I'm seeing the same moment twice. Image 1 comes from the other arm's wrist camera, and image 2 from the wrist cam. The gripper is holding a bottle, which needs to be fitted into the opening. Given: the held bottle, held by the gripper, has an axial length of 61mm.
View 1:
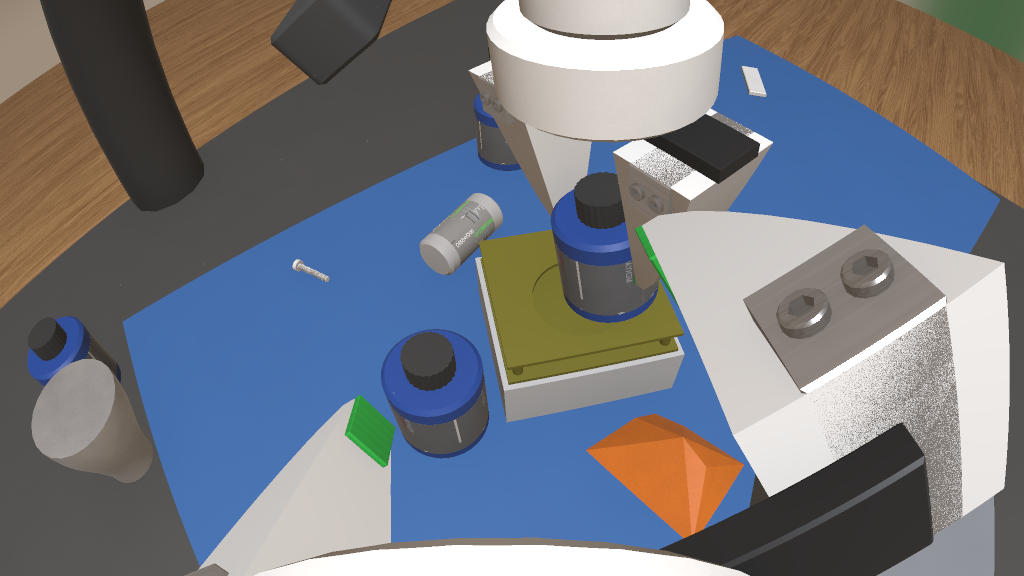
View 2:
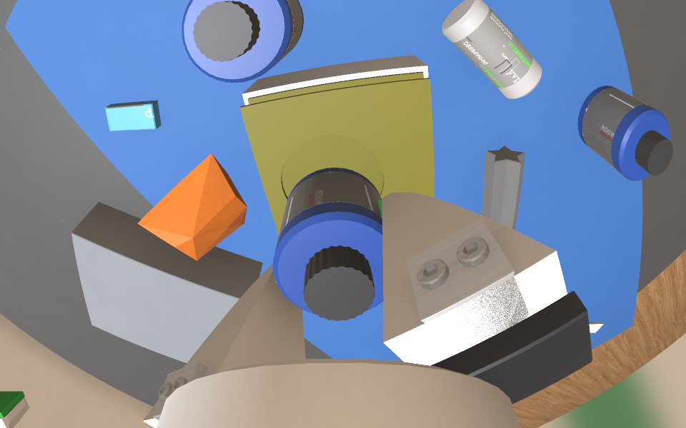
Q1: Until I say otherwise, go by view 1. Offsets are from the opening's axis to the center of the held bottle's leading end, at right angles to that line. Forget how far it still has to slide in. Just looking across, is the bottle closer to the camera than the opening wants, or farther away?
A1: farther away

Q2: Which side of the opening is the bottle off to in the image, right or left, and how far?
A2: Right, 13.7 mm

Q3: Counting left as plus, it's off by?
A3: -13.7 mm

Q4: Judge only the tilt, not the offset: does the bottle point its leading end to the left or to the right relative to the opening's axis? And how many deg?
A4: right, 9 degrees

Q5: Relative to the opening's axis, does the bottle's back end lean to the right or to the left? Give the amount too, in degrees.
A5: left, 9 degrees
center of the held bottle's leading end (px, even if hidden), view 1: (610, 288)
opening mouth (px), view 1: (581, 295)
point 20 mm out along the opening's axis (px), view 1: (584, 267)
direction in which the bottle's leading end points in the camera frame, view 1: [0.18, 0.66, 0.73]
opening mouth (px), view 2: (332, 182)
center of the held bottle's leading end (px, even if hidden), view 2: (334, 212)
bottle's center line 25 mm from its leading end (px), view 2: (336, 239)
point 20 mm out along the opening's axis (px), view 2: (330, 206)
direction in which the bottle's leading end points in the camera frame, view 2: [-0.05, -0.44, 0.90]
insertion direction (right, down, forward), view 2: [0.01, -0.57, 0.82]
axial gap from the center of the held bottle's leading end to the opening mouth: 3.5 mm
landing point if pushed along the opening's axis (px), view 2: (334, 208)
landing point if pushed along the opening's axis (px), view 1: (610, 292)

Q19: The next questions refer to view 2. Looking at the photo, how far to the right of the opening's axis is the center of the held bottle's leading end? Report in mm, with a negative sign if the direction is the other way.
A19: 1.7

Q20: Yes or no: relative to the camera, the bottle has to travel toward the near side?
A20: Yes

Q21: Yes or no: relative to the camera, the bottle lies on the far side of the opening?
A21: Yes
